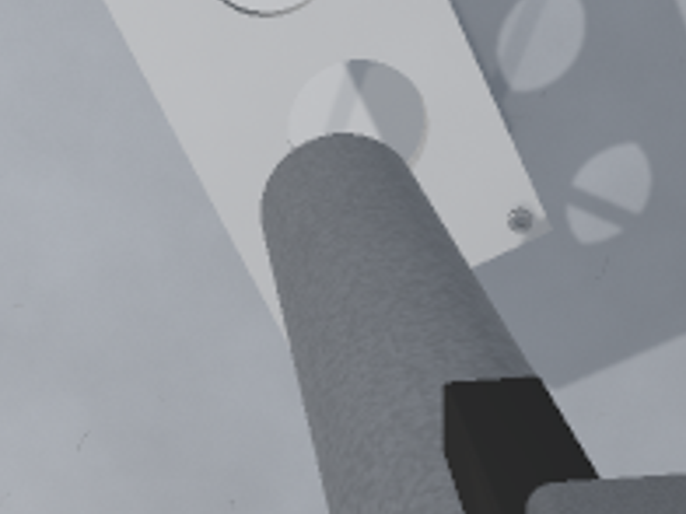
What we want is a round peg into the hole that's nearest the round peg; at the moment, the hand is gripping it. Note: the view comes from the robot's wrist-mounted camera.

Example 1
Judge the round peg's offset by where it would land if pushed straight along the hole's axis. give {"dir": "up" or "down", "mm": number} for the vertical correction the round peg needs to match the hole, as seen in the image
{"dir": "up", "mm": 5.5}
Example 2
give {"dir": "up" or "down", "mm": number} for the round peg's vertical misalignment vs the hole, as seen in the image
{"dir": "down", "mm": 5.5}
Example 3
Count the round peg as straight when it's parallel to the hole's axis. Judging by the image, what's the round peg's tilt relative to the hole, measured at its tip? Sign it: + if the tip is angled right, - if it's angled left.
-4°
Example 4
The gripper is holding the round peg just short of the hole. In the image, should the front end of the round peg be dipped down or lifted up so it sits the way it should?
down
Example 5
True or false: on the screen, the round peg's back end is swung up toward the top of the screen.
False
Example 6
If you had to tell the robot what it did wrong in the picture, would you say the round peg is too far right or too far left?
I'd say it's too far left.
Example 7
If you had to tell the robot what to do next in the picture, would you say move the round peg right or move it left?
I'd say move it right.
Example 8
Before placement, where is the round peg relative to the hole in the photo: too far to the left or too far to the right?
It's too far to the left.
